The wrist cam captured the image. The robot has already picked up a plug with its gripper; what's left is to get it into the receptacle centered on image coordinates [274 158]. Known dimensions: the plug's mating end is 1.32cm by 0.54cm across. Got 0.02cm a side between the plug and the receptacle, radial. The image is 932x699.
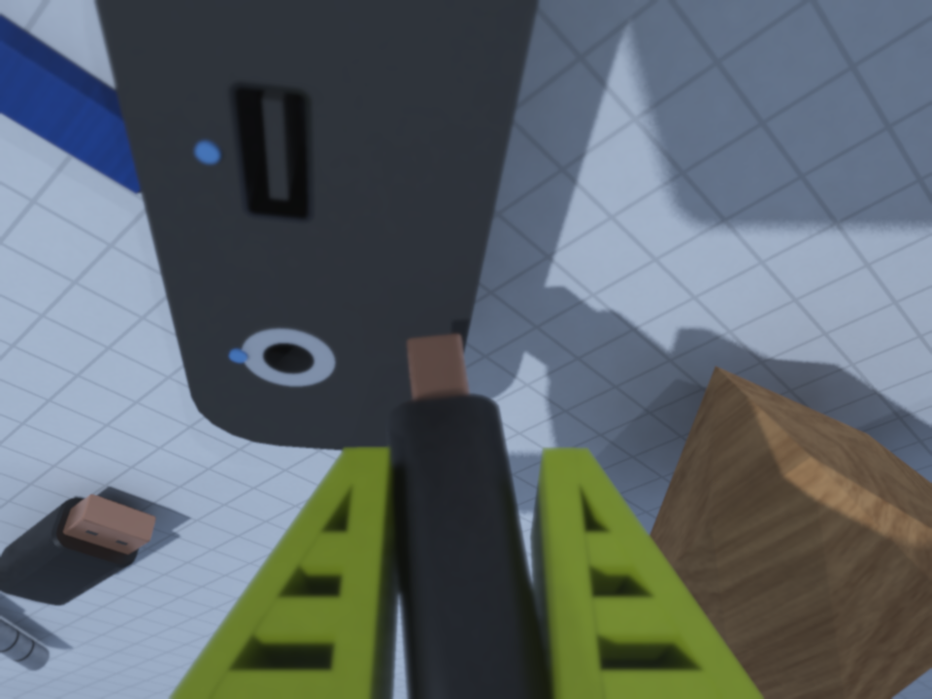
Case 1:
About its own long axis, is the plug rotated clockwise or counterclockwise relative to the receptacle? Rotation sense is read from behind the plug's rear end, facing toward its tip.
Counterclockwise
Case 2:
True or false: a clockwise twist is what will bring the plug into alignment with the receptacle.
True
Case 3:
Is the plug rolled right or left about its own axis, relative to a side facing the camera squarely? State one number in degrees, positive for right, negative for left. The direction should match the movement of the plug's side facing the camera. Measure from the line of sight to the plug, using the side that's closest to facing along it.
3
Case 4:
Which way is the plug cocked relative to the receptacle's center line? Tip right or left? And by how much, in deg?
Left, 7 deg
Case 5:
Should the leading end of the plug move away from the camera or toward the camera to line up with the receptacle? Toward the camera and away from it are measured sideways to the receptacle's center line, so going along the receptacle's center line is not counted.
Toward
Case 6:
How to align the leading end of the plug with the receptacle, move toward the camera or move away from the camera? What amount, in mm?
Toward, 20.3 mm
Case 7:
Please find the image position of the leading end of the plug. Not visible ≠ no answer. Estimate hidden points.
(435, 373)
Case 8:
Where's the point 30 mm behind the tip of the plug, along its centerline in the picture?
(473, 667)
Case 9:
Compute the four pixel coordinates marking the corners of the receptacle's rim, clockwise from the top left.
(233, 85), (305, 94), (309, 219), (247, 213)
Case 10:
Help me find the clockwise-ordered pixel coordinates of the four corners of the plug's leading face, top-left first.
(406, 337), (460, 331), (460, 405), (413, 410)
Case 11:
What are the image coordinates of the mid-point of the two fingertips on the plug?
(465, 496)
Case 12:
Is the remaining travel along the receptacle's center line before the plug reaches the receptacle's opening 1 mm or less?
No
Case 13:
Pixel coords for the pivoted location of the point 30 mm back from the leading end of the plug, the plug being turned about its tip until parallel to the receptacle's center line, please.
(426, 668)
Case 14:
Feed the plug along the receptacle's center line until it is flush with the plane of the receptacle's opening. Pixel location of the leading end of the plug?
(436, 329)
